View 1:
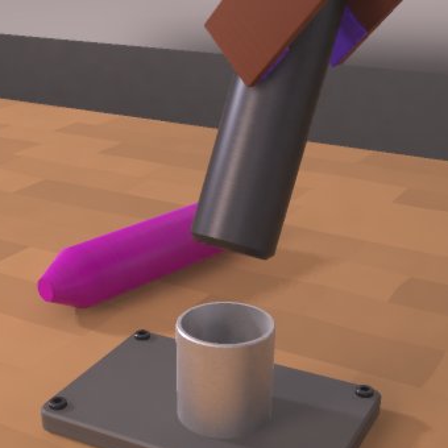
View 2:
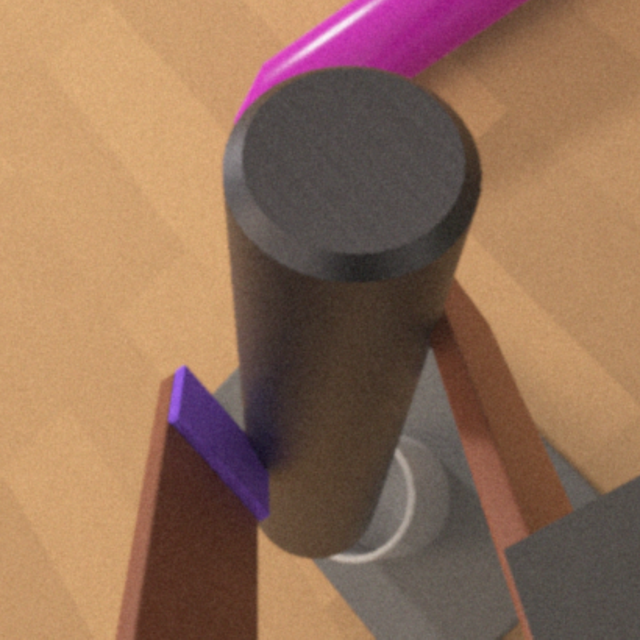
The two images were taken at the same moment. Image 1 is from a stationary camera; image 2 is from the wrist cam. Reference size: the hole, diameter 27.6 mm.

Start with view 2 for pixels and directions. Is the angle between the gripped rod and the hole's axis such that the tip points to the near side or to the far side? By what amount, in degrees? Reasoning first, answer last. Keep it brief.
Tip at x=313, y=497
50 mm back along its center line: x=322, y=415
If it were straight, that would be at x=201, y=496
The difference has a component of 106.0 px to the near side
At about 5.65 px/mm, that's 106.0 / 5.65 = 18.8 mm
Its rear end leans asin(18.8 / 50) = 22° that way, so its tip points to the far side
Final answer: far side, 22°
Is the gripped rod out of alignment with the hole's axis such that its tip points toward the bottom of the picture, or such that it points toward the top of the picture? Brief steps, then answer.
Tip at x=313, y=497
50 mm back along its center line: x=322, y=415
If it were straight, that would be at x=201, y=496
The difference has a component of 82.8 px toward the top of the picture
At about 6.28 px/mm, that's 82.8 / 6.28 = 13.2 mm
Its rear end leans asin(13.2 / 50) = 15° that way, so its tip points toward the bottom of the picture
Final answer: down
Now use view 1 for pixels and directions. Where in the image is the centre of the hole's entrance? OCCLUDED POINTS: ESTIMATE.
x=225, y=322
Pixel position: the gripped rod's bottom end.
x=230, y=250
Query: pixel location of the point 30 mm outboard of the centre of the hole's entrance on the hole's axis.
x=227, y=230
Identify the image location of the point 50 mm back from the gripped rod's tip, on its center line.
x=277, y=82
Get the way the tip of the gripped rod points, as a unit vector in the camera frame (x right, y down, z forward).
[-0.27, 0.96, 0.08]
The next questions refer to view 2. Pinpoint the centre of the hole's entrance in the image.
x=348, y=493
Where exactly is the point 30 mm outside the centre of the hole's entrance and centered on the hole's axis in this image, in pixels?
x=299, y=492
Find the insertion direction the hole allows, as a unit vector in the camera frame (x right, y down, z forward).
[0.42, 0.21, 0.88]
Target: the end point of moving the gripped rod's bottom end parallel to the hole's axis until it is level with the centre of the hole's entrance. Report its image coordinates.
x=351, y=498
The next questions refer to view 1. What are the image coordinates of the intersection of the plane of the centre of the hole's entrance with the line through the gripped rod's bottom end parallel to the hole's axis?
x=228, y=323
